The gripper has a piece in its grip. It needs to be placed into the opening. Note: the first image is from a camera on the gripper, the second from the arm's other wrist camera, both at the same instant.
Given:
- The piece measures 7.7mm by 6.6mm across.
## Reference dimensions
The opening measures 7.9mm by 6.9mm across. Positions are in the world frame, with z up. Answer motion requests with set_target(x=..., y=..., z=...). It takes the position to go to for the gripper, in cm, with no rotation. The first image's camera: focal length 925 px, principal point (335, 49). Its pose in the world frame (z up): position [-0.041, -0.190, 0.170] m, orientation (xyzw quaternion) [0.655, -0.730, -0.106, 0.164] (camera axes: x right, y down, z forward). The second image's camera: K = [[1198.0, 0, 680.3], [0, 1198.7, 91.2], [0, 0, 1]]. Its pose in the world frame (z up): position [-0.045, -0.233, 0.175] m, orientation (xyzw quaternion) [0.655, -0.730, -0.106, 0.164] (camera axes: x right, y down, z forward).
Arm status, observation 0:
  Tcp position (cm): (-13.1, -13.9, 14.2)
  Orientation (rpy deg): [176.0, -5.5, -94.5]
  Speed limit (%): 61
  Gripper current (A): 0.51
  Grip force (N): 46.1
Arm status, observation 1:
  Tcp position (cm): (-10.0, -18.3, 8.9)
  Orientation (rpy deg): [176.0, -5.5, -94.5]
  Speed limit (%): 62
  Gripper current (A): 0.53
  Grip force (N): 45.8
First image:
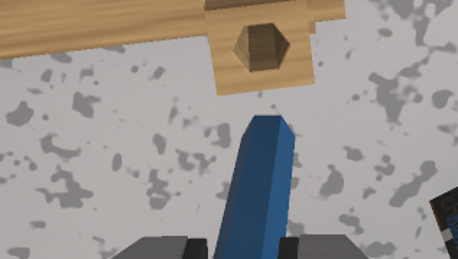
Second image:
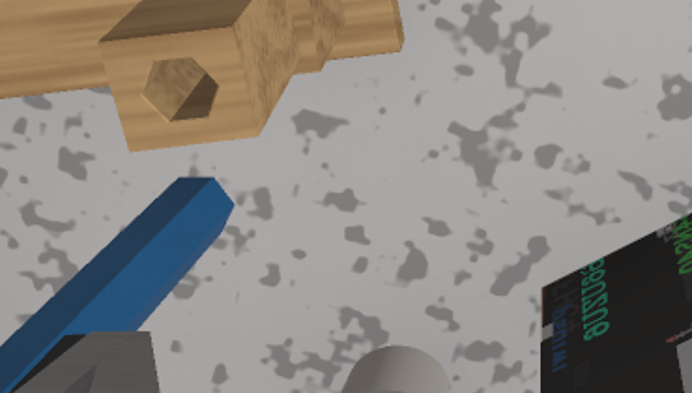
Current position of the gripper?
(-10.0, -18.3, 8.9)

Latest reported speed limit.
62%

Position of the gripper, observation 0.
(-13.1, -13.9, 14.2)

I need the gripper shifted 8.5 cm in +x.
set_target(x=-1.5, y=-18.3, z=8.9)
